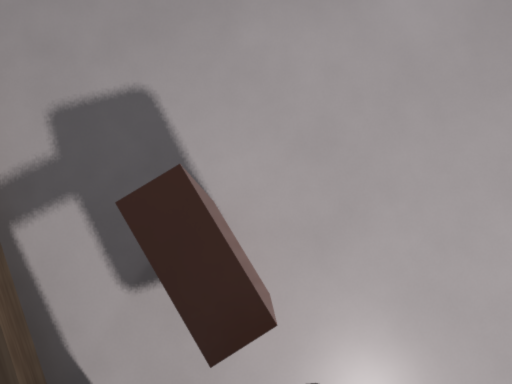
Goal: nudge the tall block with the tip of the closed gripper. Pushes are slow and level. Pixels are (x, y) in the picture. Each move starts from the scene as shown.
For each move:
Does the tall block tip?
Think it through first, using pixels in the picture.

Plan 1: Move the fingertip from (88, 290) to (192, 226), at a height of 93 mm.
Center of mass: (212, 260)
The push is 93 mm up, and the edge of the base is 13 mm past the center of mass.
Tipping takes table friction over about 0.1, and most tables have more.
Answer: Yes

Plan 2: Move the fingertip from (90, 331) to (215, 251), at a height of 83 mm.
Center of mass: (212, 260)
The push is 83 mm up, and the edge of the base is 11 mm past the center of mass.
Tipping takes table friction over about 0.1, and most tables have more.
Answer: Yes
